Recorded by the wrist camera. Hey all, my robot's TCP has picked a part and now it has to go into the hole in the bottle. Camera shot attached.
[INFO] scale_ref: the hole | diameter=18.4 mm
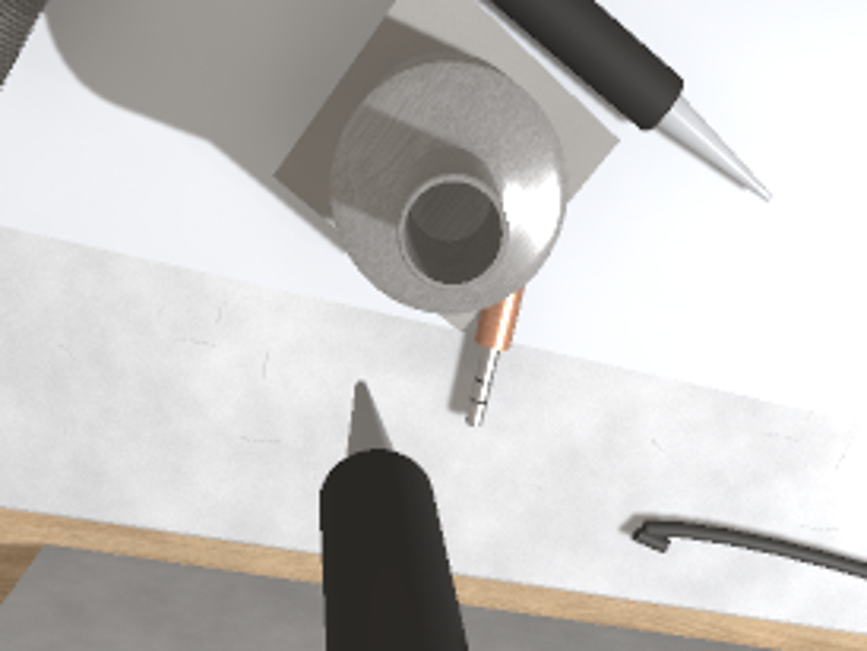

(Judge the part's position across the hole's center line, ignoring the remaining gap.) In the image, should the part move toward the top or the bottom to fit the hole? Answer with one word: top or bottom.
top
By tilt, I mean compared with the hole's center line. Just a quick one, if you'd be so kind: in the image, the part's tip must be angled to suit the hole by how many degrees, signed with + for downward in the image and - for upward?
+7°
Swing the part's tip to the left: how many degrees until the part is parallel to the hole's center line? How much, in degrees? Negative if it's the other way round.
-6
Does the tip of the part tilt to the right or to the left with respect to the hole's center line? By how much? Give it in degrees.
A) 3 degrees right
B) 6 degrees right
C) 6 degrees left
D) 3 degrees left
C
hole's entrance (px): (453, 234)
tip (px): (361, 386)
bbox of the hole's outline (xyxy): [403, 181, 502, 284]
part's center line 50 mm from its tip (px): (377, 509)
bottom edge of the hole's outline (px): (453, 284)
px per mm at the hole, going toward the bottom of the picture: 5.6
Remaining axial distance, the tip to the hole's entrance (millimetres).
Can't tell exactly from nearly end-on: roughly 0 to 7 mm. A look from the side would help.
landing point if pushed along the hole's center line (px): (361, 385)
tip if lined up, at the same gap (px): (453, 234)
